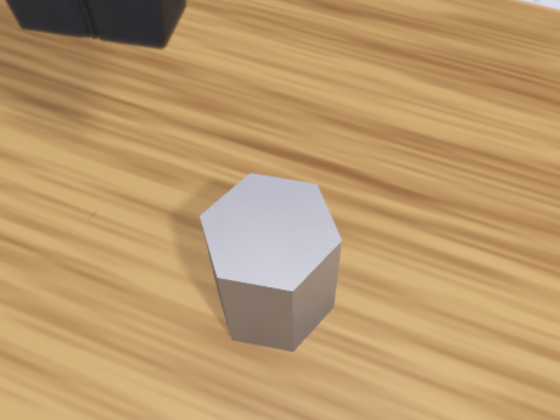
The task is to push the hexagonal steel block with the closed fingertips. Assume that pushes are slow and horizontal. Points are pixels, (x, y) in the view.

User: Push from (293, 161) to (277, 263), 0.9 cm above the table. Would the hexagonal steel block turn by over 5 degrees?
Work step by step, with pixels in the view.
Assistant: In the view, it goes mostly down.
The center of mass is at (272, 265). Projected to the push's height, it's at (273, 282).
The push's line passes through the center of mass.
Pushing down, through the center of mass, slides it with almost no turn.
Answer: No.
